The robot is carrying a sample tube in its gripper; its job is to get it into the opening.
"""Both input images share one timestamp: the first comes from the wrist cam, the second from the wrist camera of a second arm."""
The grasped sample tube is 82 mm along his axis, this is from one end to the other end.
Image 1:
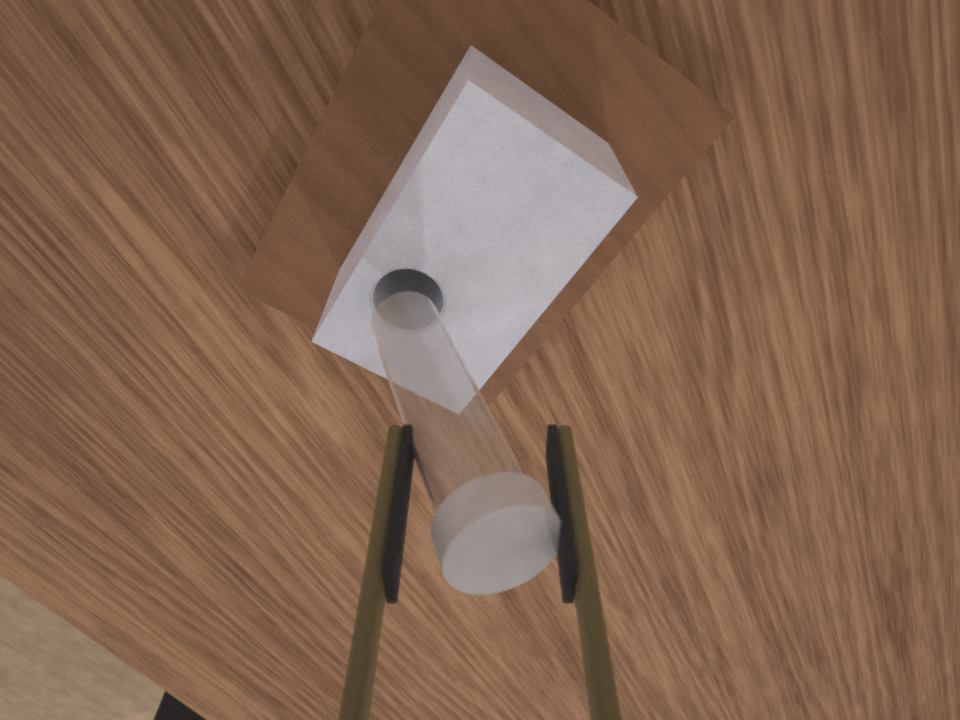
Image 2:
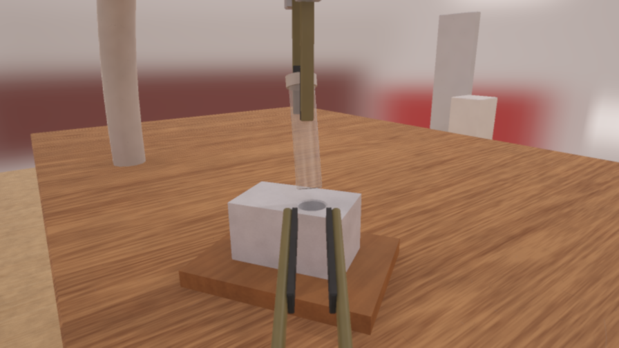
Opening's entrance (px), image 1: (407, 301)
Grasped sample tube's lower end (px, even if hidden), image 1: (403, 320)
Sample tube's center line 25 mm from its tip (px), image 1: (425, 370)
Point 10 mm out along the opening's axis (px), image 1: (404, 319)
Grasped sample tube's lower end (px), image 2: (309, 188)
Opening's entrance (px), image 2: (311, 204)
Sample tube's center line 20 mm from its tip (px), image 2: (307, 160)
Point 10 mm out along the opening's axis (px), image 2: (311, 192)
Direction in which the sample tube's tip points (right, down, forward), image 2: [0.08, 1.00, -0.01]
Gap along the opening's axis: 13 mm
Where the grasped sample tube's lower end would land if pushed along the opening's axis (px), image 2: (309, 205)
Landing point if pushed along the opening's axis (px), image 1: (408, 296)

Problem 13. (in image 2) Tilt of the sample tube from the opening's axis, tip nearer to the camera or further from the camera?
Nearer

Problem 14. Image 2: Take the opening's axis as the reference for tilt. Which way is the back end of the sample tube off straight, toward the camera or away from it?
Away from the camera, by 17.5°.

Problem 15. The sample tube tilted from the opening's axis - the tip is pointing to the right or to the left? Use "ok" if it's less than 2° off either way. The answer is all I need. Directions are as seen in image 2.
Right

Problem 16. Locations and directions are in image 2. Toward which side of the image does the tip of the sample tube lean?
Right
